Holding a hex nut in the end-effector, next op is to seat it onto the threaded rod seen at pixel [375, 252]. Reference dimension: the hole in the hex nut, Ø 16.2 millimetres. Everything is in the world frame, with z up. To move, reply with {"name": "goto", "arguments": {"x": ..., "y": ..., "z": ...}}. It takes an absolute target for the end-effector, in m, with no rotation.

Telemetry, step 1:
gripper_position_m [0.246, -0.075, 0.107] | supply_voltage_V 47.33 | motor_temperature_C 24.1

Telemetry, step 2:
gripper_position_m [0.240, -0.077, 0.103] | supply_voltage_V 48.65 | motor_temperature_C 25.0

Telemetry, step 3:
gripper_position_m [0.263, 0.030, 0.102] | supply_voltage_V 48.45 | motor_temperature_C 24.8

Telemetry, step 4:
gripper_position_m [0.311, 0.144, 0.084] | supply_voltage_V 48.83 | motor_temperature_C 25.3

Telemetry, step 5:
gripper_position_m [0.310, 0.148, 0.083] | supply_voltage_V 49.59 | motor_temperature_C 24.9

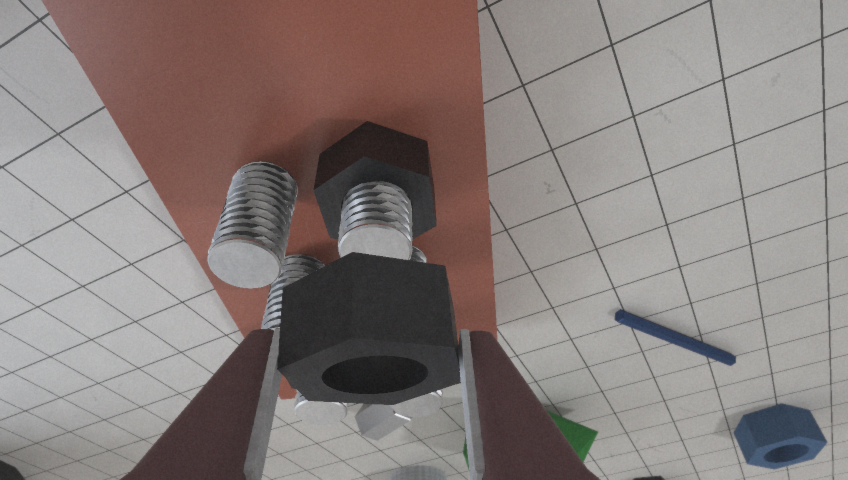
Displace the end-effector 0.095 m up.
{"name": "goto", "arguments": {"x": 0.310, "y": 0.148, "z": 0.178}}
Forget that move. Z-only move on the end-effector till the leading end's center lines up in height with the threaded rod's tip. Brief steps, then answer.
Now at [0.310, 0.148, 0.083]
Move by [0.000, 0.000, -0.023]
x: 0.310 + 0.000 = 0.310
y: 0.148 + 0.000 = 0.148
z: 0.083 - 0.023 = 0.060
So: {"name": "goto", "arguments": {"x": 0.310, "y": 0.148, "z": 0.060}}
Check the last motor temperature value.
24.9 C
